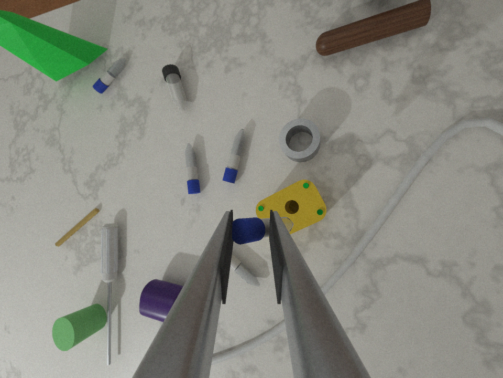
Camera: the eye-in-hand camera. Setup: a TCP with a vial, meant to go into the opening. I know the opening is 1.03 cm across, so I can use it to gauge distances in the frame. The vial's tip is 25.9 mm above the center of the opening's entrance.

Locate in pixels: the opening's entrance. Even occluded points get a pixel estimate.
(291, 207)
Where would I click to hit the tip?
(292, 224)
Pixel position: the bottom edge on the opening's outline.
(291, 214)
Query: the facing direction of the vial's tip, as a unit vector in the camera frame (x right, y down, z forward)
[0.62, 0.05, 0.78]
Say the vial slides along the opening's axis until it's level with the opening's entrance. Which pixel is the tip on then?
(297, 220)
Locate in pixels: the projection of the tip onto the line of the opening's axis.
(285, 208)
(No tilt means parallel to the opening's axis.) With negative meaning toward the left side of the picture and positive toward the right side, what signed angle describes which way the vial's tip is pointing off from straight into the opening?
+20°
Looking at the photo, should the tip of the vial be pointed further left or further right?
It should be pointed further left.
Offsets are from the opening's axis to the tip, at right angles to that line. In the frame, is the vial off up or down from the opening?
down
